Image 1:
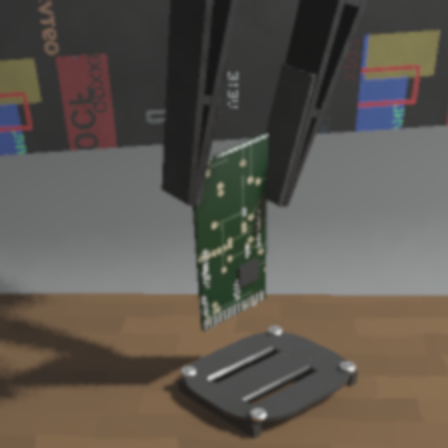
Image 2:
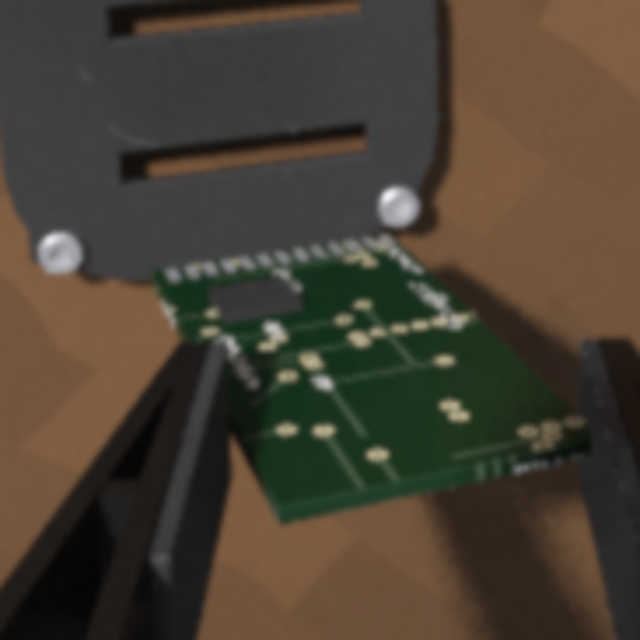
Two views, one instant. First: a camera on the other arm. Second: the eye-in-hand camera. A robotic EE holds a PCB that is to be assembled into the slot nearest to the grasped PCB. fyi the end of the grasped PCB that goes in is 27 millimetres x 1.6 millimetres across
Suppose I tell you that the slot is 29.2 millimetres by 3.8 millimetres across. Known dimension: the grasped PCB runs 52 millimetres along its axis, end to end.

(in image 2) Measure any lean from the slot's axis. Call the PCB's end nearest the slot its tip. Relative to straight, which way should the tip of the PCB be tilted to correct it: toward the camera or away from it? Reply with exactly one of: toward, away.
toward
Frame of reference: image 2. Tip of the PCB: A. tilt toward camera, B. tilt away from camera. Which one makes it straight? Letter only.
A
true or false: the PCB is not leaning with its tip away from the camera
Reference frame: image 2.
false
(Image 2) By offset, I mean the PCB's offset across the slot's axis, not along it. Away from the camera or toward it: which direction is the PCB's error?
Away from the camera.
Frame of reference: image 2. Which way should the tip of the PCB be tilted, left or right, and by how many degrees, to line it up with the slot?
Right, 7 degrees
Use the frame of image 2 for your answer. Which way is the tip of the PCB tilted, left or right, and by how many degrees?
Left, 7 degrees
